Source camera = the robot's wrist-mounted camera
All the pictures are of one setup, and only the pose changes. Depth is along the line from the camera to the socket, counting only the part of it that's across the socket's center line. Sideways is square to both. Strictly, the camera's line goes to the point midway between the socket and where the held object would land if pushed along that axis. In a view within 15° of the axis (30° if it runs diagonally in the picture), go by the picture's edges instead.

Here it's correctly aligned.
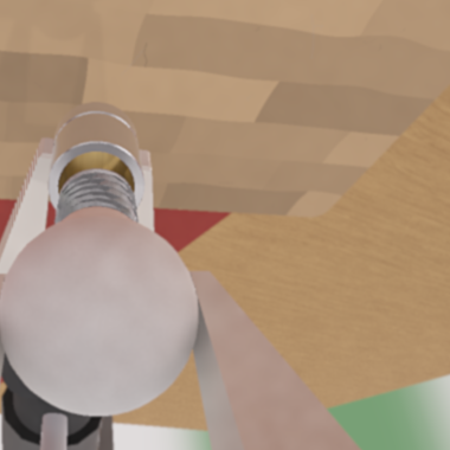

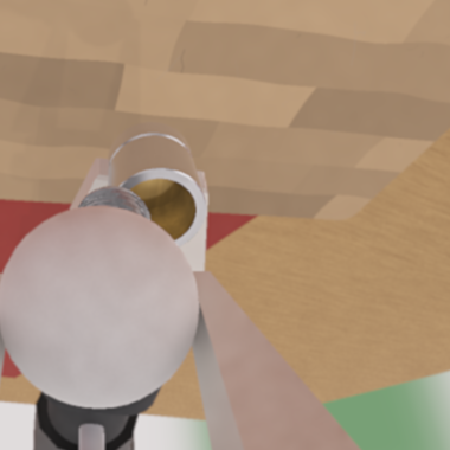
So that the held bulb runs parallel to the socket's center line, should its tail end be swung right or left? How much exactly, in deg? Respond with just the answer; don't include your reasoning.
3.4 degrees right
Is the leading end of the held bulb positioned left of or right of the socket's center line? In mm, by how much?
15.3 mm left
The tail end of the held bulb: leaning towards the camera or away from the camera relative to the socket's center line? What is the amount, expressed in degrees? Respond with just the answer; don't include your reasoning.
10.9 degrees towards

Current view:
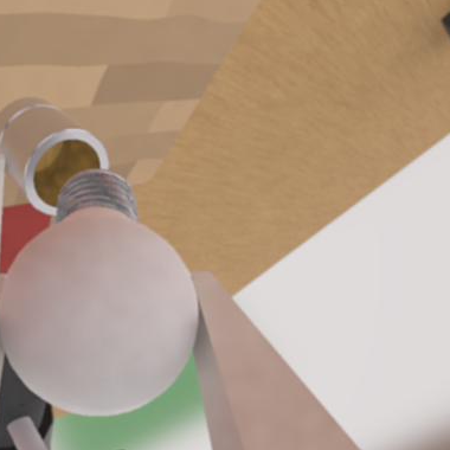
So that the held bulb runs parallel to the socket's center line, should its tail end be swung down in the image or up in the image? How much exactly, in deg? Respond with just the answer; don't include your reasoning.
20.3 degrees up
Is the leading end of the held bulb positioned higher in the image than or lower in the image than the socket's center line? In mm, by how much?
0.2 mm lower
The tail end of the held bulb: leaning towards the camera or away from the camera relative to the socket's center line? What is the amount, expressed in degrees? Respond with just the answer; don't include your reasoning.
17.7 degrees towards

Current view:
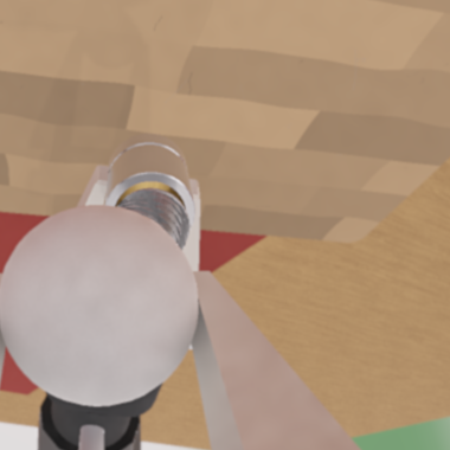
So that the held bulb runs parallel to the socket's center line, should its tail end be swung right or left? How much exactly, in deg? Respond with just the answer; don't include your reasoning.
15.2 degrees right
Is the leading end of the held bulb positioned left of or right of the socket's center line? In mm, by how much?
0.9 mm right
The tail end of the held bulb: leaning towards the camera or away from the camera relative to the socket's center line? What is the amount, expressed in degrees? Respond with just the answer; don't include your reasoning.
9.4 degrees towards

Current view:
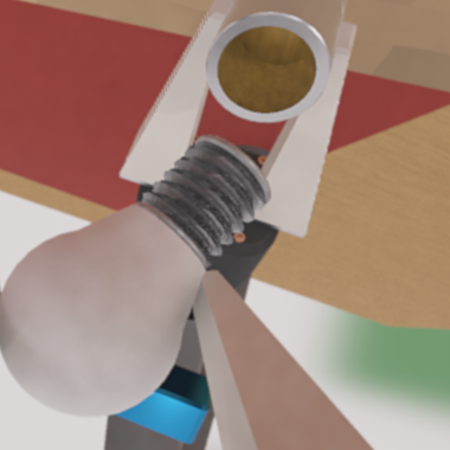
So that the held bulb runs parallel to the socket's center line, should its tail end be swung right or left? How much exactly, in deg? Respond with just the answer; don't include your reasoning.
23.4 degrees right
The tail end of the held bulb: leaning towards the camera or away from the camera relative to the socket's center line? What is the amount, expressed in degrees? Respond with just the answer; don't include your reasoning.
25.1 degrees away

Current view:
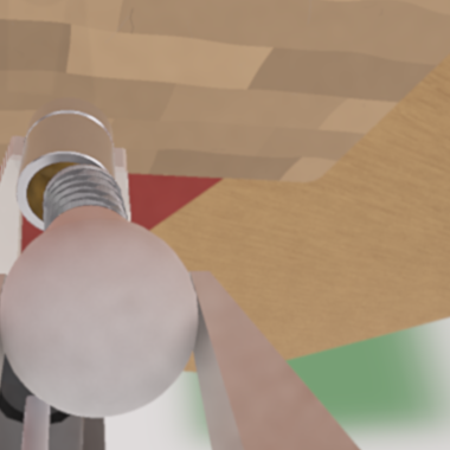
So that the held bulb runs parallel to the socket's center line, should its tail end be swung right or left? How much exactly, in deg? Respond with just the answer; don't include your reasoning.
4.5 degrees left
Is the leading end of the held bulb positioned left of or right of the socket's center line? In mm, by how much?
5.4 mm right
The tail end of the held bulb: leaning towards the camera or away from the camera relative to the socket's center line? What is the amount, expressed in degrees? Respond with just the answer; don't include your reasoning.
4.0 degrees towards

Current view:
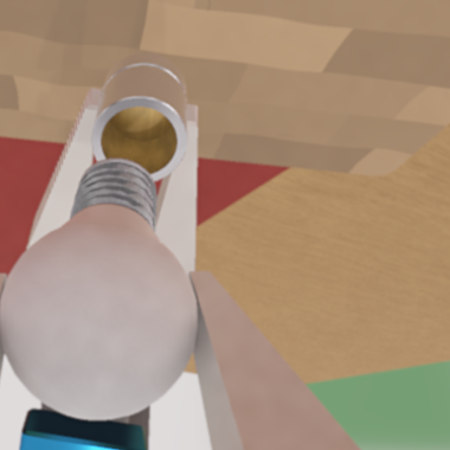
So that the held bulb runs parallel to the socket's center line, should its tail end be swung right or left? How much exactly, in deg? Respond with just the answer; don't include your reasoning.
0.0 degrees
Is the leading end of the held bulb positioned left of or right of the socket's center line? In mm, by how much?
5.1 mm left
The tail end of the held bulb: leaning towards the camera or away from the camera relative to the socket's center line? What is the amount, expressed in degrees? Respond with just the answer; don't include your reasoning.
0.0 degrees

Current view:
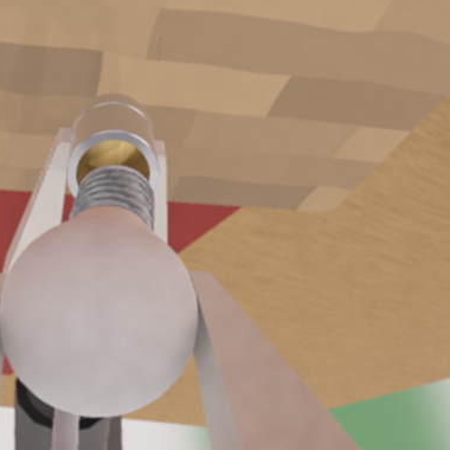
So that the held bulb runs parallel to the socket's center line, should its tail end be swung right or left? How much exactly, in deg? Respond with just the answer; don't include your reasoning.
5.4 degrees right
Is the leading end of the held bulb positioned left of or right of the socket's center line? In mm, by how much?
0.7 mm right
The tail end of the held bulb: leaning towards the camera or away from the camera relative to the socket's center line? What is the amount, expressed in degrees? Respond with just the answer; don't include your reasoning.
1.7 degrees away
